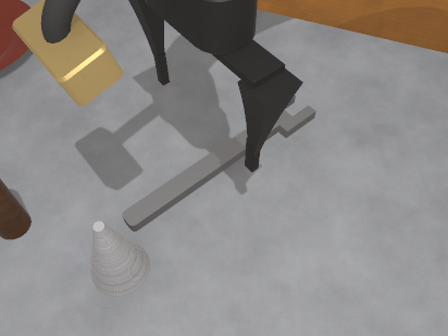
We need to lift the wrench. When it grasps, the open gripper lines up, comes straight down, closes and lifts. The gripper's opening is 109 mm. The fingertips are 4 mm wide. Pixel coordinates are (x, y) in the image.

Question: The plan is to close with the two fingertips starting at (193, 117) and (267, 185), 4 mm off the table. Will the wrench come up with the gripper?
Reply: Yes.
